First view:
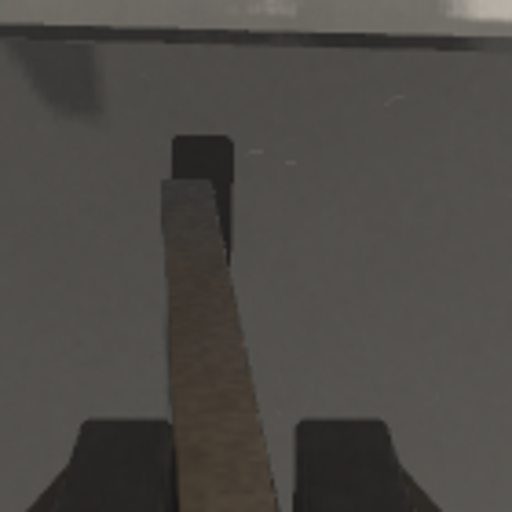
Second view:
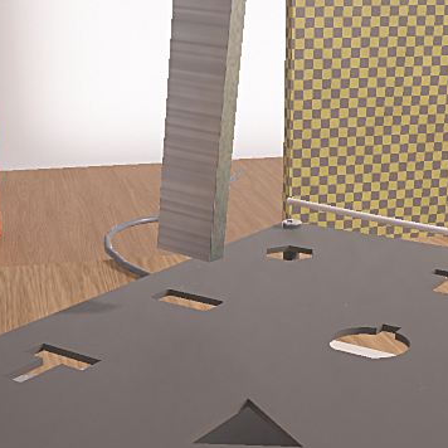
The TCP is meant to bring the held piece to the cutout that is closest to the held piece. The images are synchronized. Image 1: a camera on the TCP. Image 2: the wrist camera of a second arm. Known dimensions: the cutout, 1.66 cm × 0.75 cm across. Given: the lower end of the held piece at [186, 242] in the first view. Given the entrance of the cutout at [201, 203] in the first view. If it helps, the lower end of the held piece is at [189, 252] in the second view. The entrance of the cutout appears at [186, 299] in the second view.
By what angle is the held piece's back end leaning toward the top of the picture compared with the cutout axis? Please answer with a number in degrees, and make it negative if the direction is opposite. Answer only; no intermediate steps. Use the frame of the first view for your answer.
-4.2
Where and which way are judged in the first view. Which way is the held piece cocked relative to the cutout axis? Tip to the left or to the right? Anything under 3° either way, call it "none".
Left
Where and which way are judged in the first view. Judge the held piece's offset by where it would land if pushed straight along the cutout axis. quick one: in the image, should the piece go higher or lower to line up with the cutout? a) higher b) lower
a
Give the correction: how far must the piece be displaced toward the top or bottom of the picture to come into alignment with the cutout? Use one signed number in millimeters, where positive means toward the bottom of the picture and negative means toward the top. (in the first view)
-2.2 mm
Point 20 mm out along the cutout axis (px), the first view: [196, 239]
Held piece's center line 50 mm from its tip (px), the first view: [207, 441]
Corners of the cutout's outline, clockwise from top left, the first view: [171, 134], [234, 135], [230, 271], [168, 270]
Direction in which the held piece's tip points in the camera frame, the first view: [-0.07, -0.21, 0.98]
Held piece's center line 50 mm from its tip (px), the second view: [208, 15]
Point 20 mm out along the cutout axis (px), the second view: [184, 214]
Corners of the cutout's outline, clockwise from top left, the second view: [148, 297], [168, 288], [225, 301], [205, 311]
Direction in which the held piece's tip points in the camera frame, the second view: [-0.09, 0.93, 0.36]
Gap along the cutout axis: 11.8 mm
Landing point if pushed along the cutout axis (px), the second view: [190, 302]
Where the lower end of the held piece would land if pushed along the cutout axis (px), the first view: [190, 221]
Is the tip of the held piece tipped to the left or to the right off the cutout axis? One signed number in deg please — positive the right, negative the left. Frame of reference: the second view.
-5.6
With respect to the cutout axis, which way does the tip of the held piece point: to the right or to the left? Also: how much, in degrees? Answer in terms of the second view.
Left, 5.6°
